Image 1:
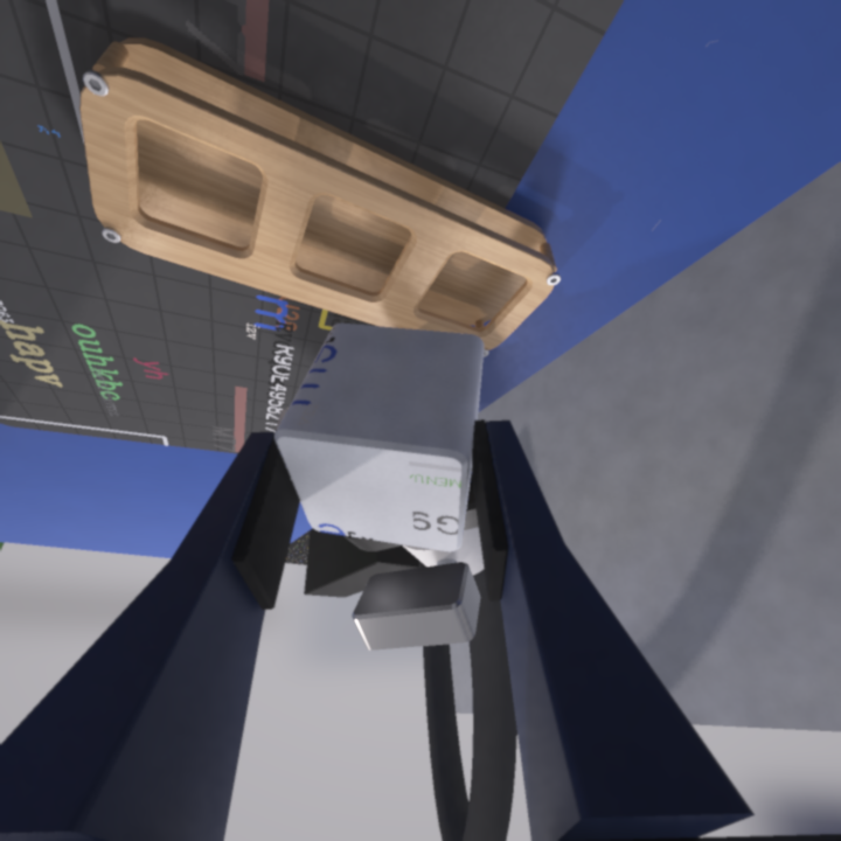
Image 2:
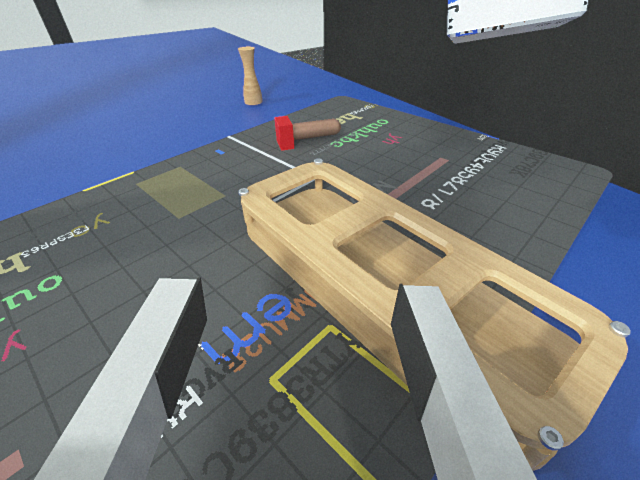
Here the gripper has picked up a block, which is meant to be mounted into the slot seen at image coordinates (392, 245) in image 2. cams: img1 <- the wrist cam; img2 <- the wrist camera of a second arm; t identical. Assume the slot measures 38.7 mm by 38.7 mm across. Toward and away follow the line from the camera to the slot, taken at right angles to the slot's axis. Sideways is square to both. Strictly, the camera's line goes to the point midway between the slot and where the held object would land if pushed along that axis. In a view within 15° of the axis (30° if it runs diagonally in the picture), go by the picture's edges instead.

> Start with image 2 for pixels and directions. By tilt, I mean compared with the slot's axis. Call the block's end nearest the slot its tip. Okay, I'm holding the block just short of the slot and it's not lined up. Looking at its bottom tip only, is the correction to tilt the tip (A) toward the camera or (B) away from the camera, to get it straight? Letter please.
B

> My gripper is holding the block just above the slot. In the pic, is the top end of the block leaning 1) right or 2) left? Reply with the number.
2

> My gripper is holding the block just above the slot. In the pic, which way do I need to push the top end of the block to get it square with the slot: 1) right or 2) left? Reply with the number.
1

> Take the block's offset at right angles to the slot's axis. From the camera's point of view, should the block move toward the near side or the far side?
Toward the near side.

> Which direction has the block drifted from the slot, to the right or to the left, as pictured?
It has drifted to the right.

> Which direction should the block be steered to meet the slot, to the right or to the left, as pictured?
It should be steered to the left.
